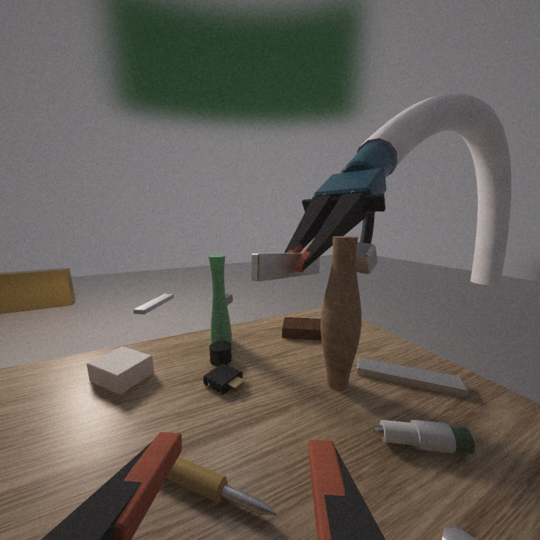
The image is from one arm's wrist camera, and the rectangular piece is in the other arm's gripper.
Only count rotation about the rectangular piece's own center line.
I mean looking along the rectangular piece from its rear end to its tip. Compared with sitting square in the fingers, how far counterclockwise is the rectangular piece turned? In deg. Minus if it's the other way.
-2
